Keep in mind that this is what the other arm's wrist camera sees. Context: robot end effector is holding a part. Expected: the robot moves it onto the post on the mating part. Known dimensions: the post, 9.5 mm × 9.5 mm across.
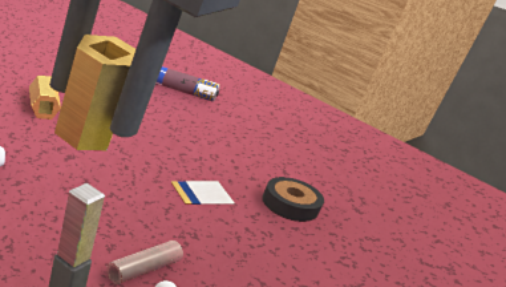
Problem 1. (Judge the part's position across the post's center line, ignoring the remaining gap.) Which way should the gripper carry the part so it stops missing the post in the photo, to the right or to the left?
It should carry it to the right.
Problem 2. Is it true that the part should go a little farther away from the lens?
No
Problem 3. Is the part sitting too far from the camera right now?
Yes
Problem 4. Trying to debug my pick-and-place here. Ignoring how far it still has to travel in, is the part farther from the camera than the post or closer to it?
Farther
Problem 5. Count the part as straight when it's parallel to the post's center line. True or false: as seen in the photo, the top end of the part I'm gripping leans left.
False
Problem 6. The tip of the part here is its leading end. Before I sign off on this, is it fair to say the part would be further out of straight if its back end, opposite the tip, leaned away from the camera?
No
